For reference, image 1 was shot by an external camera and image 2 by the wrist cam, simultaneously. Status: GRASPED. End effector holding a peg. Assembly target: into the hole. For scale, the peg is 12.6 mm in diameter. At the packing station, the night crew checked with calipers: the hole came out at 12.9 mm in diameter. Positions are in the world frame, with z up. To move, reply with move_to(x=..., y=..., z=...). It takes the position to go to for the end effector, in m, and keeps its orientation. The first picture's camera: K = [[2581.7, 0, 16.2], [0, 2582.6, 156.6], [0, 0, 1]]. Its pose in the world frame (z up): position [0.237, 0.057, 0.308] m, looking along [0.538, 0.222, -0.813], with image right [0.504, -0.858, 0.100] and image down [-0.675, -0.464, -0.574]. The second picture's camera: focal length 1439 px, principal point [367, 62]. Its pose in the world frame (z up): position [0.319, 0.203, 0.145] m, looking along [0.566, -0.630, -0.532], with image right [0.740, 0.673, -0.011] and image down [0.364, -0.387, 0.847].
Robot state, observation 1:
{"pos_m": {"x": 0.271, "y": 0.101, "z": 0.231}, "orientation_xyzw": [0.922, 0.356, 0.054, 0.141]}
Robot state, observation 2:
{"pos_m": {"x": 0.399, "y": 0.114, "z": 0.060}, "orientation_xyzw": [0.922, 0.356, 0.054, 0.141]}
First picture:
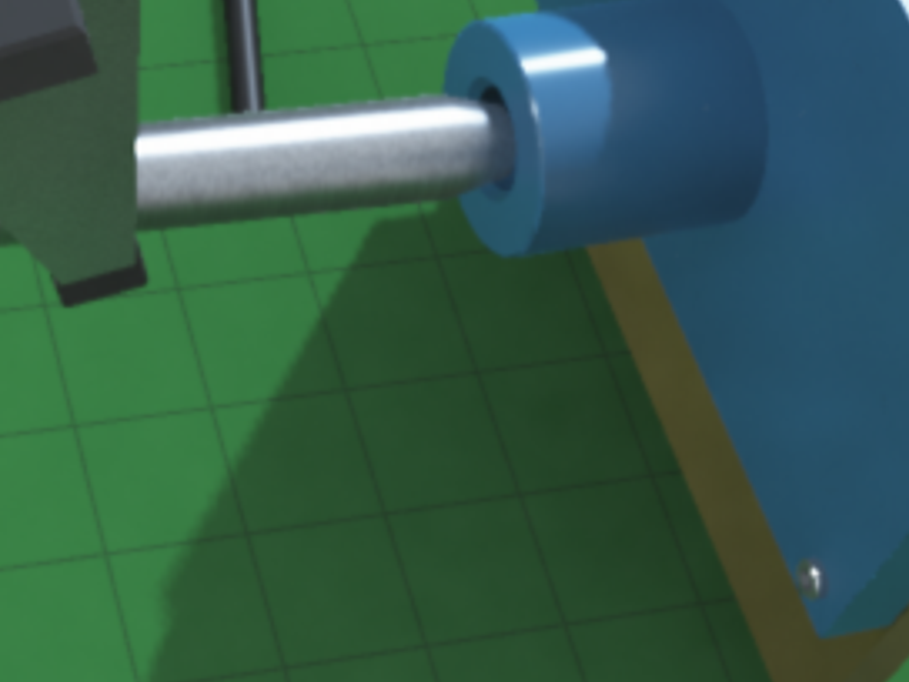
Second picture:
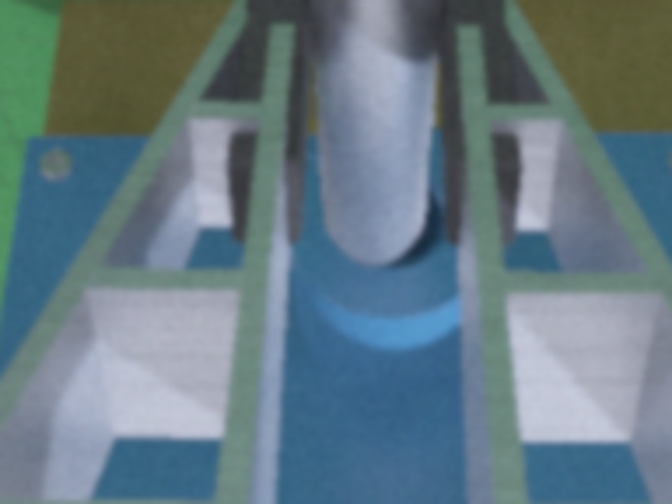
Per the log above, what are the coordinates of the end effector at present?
{"x": 0.399, "y": 0.114, "z": 0.060}

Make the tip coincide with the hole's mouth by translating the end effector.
move_to(x=0.401, y=0.116, z=0.057)

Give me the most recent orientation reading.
[0.922, 0.356, 0.054, 0.141]
